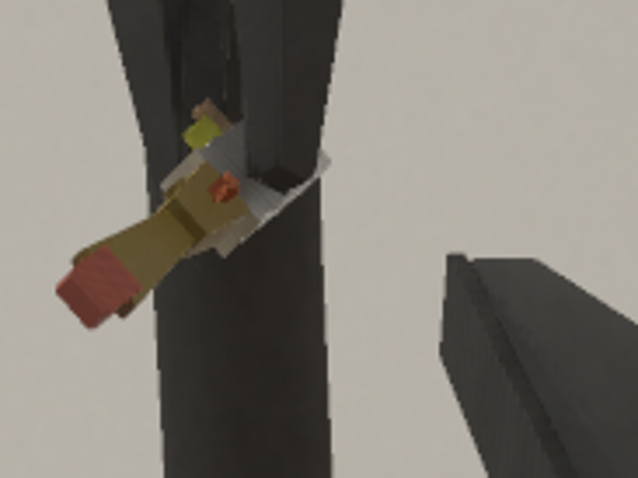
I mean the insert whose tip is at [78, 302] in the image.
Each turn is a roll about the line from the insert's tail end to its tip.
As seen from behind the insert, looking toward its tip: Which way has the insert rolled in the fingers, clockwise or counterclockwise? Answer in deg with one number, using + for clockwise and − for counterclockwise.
15
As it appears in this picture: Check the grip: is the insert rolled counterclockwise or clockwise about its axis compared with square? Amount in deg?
counterclockwise, 15°
